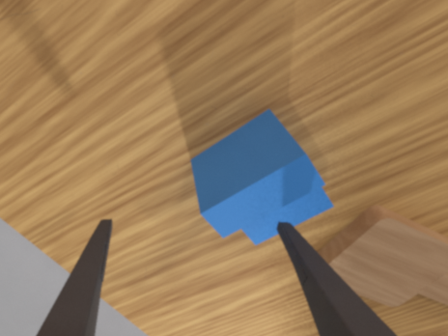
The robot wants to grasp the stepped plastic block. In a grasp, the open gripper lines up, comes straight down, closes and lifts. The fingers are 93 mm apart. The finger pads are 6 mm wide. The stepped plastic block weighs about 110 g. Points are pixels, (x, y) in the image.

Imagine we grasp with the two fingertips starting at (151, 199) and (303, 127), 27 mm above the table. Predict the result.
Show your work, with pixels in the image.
Way in: clear.
The fingers overlap it by 27 mm from their tips.
They meet a corner or a slope.
That's too steep for friction to hold.
Answer: It slips out as the fingers close.
